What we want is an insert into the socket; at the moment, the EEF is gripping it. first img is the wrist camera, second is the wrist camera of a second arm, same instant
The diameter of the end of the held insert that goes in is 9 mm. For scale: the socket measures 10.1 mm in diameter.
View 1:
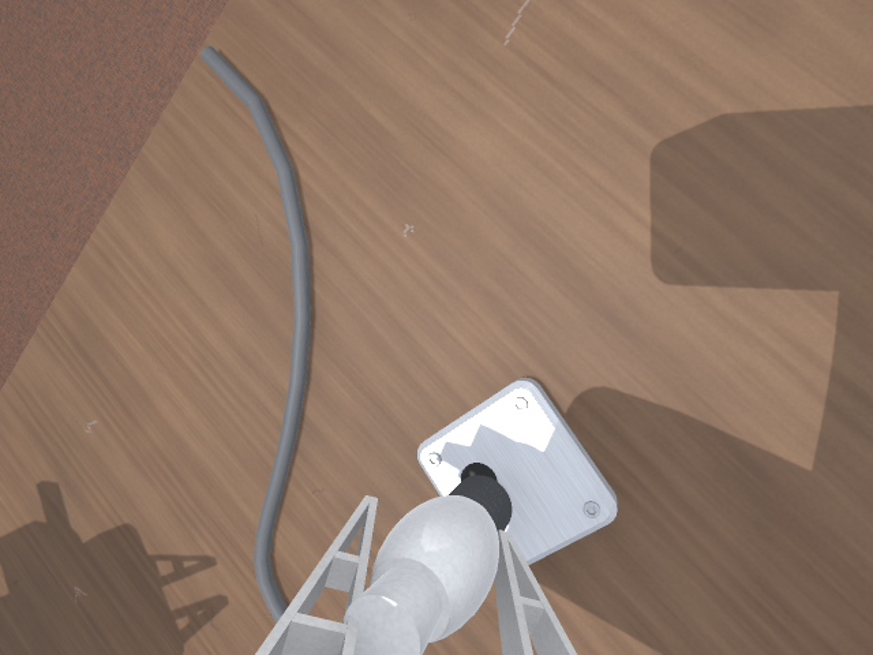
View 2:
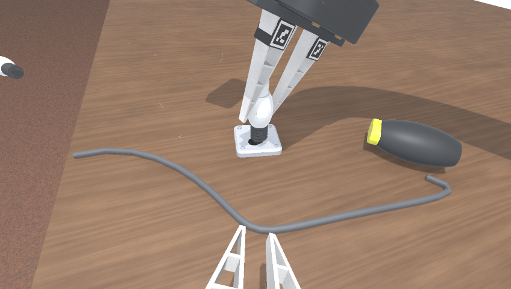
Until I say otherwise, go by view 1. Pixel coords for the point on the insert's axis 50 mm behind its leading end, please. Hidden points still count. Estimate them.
(408, 602)

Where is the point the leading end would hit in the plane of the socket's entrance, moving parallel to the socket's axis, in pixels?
(488, 496)

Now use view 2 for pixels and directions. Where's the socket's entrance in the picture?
(253, 141)

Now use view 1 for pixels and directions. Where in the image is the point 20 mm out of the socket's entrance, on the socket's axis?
(455, 512)

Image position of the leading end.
(487, 498)

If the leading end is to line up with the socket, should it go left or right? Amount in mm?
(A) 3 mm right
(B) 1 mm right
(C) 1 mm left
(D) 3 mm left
D

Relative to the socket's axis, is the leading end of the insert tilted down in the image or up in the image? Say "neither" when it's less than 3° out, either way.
neither

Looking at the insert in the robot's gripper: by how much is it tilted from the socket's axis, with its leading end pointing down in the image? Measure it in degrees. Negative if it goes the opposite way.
1

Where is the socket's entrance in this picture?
(478, 481)

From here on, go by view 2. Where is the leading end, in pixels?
(258, 140)

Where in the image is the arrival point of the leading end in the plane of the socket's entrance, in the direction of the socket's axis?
(258, 141)

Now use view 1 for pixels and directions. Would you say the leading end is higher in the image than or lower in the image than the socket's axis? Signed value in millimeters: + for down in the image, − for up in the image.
4

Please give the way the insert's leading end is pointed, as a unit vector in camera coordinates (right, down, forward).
[0.36, -0.04, 0.93]

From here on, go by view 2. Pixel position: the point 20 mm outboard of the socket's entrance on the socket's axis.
(254, 124)

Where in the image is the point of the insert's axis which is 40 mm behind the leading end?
(260, 103)
